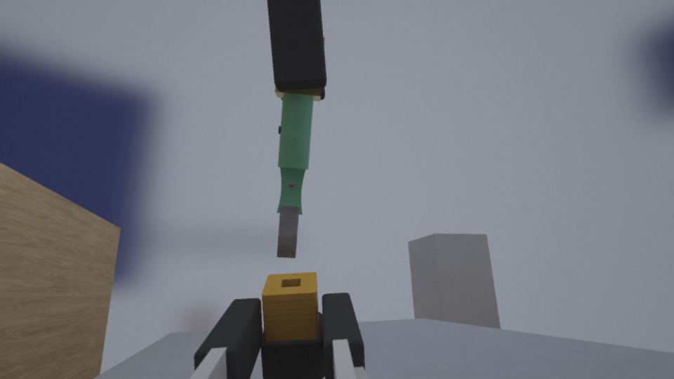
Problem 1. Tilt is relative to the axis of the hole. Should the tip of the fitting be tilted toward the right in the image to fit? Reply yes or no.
yes
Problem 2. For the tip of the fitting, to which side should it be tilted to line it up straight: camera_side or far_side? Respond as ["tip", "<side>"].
["tip", "far_side"]
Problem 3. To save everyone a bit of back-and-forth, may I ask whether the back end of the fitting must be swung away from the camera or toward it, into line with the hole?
Toward
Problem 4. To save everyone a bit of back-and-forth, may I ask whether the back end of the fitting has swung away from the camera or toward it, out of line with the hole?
Away
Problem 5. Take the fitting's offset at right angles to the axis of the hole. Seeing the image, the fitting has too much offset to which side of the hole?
The left
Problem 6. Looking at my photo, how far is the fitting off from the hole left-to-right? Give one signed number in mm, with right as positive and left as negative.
-0.9 mm
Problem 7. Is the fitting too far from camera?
Yes
